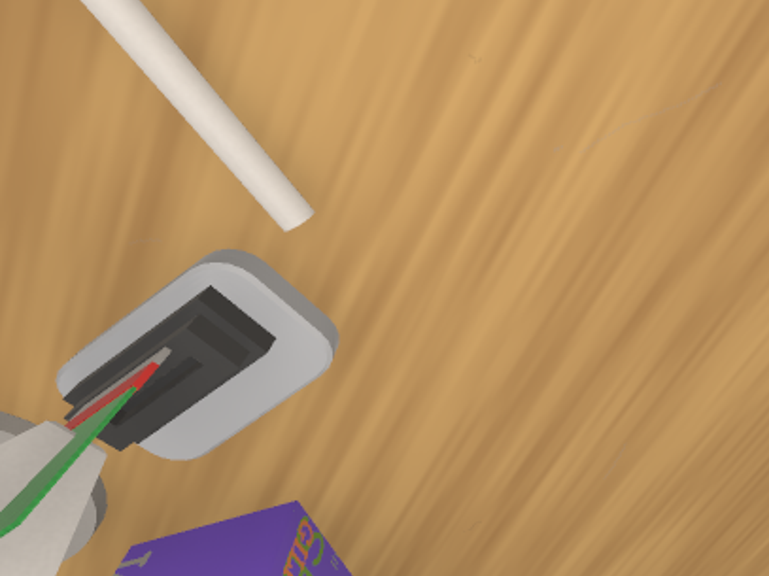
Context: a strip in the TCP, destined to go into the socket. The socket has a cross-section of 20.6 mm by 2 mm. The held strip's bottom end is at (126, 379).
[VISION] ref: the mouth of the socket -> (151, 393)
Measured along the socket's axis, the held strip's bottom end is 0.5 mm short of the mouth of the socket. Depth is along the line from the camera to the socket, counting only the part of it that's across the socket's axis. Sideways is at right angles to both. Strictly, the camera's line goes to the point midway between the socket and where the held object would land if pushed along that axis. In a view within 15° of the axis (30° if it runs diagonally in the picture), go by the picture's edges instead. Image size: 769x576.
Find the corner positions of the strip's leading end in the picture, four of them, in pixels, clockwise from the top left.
(82, 406), (165, 346), (171, 351), (89, 410)
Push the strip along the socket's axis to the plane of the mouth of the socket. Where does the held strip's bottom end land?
(128, 377)
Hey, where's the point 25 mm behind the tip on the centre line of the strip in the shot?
(18, 498)
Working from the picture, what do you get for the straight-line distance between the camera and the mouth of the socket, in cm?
12.4 cm
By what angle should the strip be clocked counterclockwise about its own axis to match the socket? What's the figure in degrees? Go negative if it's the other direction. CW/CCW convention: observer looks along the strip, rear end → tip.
0
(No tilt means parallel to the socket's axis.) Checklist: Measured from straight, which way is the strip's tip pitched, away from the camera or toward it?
The tip is pitched 2° toward the camera.
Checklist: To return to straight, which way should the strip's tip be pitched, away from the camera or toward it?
The tip should be pitched 2° away from the camera.
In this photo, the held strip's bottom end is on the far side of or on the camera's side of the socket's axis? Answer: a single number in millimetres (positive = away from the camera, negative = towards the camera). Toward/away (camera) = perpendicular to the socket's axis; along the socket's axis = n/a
-0.8
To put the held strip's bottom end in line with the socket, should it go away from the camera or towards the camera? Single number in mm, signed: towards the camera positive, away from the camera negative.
-0.8
